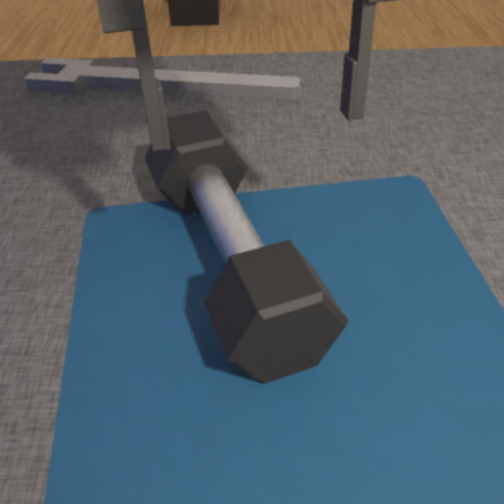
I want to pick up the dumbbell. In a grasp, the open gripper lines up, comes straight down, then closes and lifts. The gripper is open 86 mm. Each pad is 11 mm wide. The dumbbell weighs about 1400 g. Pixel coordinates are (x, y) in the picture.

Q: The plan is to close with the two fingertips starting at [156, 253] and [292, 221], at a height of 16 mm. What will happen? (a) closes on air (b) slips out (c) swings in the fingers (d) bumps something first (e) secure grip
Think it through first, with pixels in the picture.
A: Way in: clear.
The fingers overlap it by 24 mm from their tips.
Width at the pads: 24 mm
Once gripped, the pads press on it head-on.
Weight: about 1400 g
Center of mass: [229, 225], 4 mm horizontally from the middle of where it's gripped
The pads can hold that.
Answer: e
